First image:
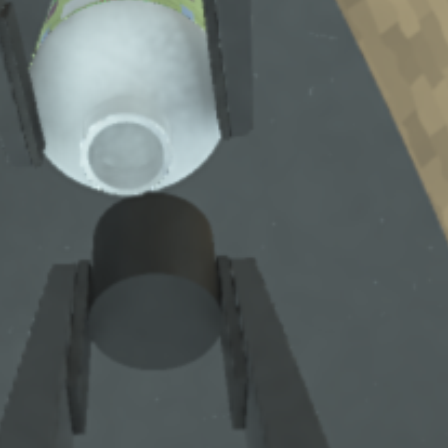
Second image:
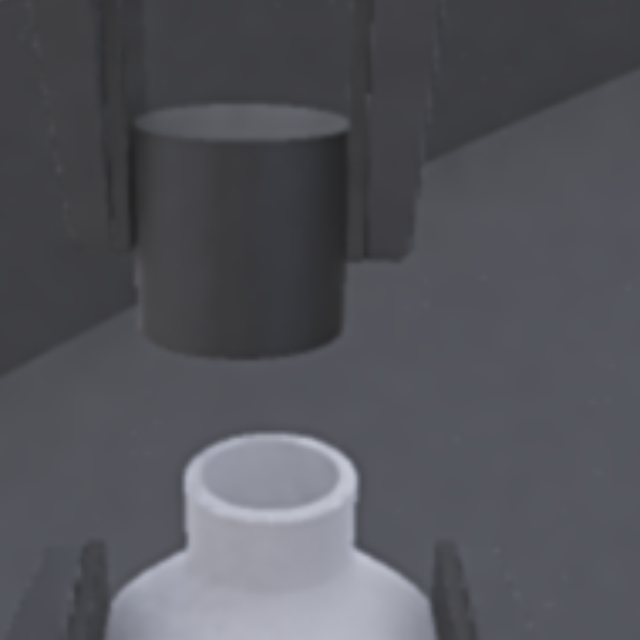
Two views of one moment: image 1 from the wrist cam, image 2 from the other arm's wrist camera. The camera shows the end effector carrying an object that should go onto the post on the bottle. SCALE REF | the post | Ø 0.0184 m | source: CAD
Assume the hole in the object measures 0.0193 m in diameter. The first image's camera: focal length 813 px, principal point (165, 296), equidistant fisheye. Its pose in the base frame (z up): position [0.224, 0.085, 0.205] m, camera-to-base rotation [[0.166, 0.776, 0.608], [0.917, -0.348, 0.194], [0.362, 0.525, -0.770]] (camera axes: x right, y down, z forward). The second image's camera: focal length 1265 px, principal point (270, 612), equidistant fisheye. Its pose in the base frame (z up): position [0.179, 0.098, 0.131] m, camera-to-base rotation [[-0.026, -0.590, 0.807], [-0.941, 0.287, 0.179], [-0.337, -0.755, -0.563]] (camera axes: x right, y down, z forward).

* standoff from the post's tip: 12 mm
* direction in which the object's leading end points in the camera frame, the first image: [-0.03, -0.67, 0.74]
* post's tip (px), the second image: (270, 473)
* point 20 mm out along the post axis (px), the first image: (124, 208)
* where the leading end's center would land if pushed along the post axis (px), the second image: (242, 417)
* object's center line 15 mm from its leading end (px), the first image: (154, 292)
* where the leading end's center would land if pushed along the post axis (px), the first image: (152, 209)

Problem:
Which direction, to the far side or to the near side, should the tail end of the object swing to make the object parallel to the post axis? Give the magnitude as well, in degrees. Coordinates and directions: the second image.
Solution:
near side, 5.1°

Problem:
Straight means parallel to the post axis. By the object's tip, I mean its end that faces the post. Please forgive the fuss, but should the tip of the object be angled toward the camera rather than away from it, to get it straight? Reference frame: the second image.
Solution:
No

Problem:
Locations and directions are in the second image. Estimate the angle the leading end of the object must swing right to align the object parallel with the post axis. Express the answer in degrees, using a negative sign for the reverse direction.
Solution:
0.9
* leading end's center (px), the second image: (241, 325)

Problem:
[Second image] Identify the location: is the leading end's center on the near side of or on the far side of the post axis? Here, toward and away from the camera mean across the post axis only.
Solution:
far side

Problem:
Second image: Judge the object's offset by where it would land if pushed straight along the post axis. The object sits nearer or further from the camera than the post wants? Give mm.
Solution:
Further, 13 mm.
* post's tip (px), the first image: (126, 156)
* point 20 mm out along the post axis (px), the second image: (270, 303)
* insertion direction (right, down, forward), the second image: [0.00, 0.80, 0.60]
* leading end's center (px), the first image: (153, 240)
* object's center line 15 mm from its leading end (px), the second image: (242, 195)
